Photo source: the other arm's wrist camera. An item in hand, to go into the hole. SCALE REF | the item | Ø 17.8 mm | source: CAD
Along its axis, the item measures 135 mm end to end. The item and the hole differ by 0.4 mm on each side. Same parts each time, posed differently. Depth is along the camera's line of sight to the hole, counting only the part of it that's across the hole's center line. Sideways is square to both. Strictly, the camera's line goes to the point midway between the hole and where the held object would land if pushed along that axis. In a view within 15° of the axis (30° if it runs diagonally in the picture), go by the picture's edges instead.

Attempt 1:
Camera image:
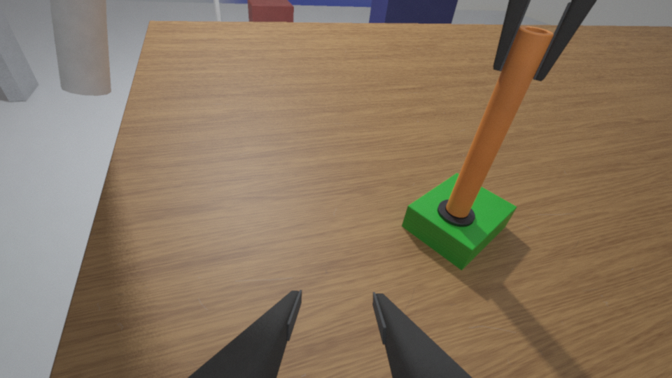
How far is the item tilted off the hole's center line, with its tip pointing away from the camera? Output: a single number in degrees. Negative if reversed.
0
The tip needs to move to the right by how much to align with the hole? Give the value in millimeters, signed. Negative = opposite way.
0
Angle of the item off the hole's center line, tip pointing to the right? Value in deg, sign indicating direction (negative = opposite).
0
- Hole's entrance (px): (456, 210)
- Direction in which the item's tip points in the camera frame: [-0.09, 0.77, 0.63]

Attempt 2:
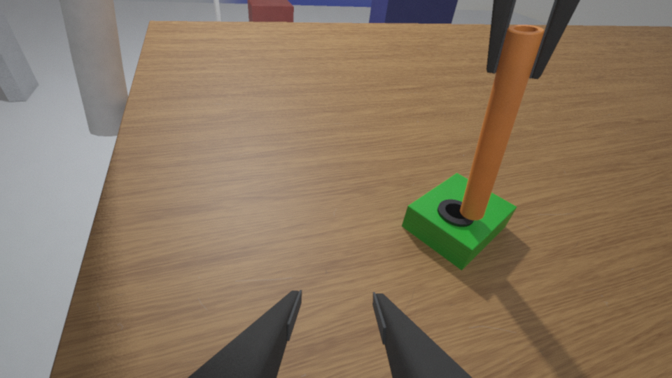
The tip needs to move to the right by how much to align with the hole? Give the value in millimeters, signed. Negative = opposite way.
-11
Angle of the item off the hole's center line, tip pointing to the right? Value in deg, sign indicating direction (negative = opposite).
7
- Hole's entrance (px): (456, 210)
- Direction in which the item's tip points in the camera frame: [0.05, 0.77, 0.64]

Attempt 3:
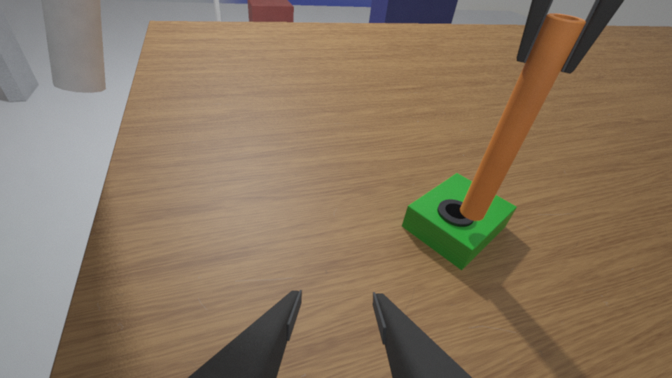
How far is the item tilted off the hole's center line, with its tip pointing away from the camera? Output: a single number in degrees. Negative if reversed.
0
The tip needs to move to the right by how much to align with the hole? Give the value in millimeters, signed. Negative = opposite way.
-11
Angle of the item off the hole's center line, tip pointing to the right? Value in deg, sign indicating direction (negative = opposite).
0
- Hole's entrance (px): (456, 210)
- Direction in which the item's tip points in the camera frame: [-0.09, 0.77, 0.63]

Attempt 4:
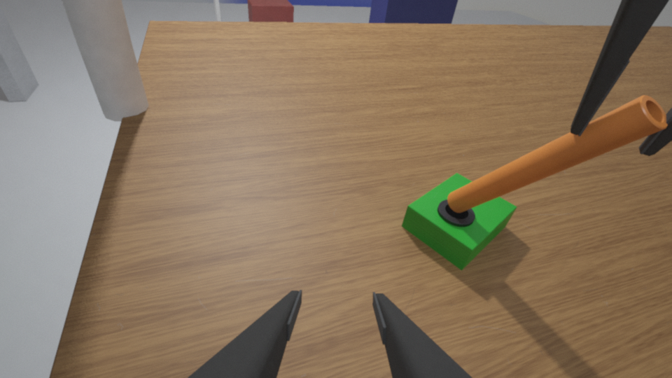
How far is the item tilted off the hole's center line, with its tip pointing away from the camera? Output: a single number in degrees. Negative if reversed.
16
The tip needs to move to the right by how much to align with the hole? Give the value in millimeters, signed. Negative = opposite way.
3
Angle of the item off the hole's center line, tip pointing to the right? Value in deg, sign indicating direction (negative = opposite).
-28
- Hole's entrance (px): (456, 210)
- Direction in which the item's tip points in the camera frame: [-0.36, 0.34, 0.87]

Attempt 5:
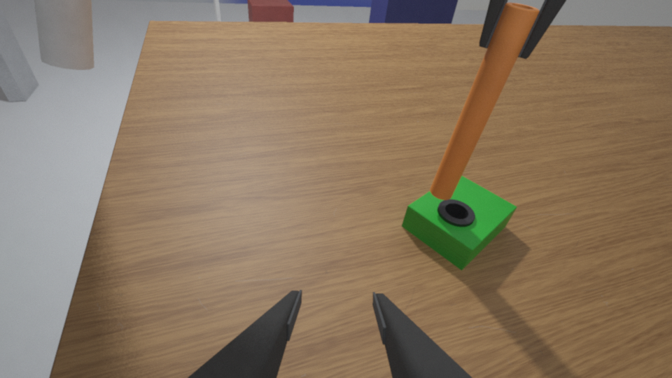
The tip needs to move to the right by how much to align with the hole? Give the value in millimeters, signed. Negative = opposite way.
17
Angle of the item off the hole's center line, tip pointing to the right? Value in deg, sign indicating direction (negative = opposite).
-2
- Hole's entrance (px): (456, 210)
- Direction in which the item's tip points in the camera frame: [-0.13, 0.76, 0.64]

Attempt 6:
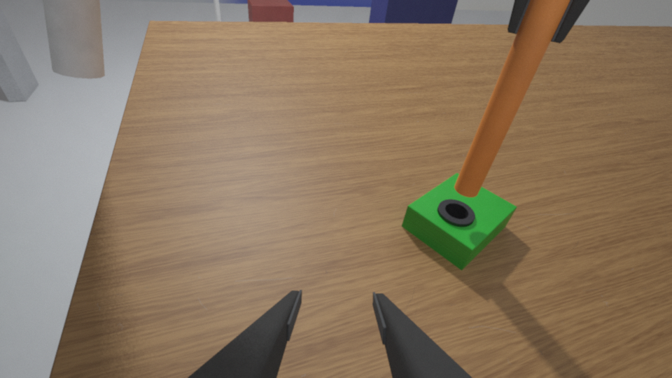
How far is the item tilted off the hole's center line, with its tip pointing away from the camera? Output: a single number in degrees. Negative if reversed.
0
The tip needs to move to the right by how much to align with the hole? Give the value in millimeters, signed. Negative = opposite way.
0
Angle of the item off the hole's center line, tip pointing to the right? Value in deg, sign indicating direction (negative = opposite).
0
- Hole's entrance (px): (456, 210)
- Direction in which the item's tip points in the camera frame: [-0.09, 0.77, 0.63]

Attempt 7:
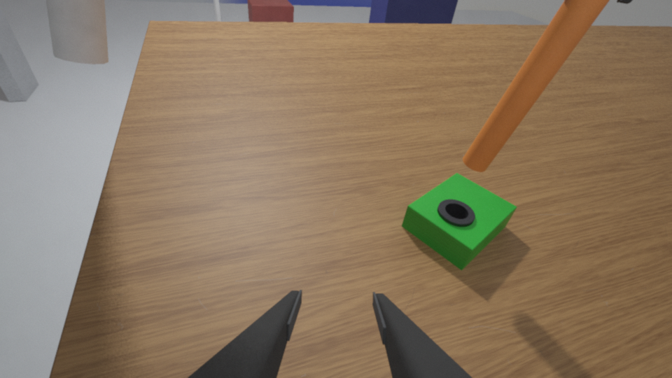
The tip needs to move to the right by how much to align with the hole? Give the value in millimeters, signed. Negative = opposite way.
2
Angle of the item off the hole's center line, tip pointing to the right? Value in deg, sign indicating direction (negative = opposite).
-9
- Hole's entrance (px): (456, 210)
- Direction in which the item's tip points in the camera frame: [-0.23, 0.70, 0.68]

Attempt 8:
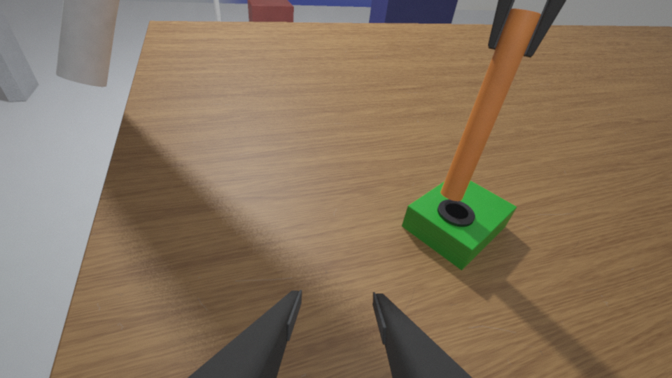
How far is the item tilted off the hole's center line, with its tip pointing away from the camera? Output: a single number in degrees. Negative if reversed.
-12
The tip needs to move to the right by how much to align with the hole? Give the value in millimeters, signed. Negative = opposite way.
9
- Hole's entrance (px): (456, 210)
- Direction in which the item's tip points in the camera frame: [-0.18, 0.86, 0.47]
